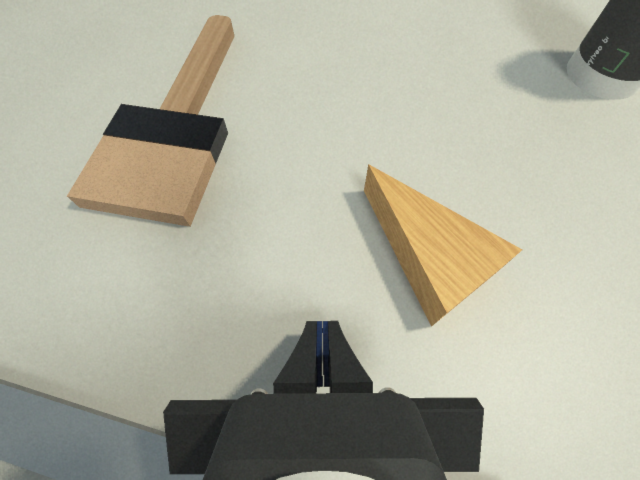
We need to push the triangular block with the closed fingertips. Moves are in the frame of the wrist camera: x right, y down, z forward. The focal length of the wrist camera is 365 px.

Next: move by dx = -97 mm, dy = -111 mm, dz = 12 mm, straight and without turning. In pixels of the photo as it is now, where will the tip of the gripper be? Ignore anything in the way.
[121, 98]

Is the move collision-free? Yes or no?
Yes
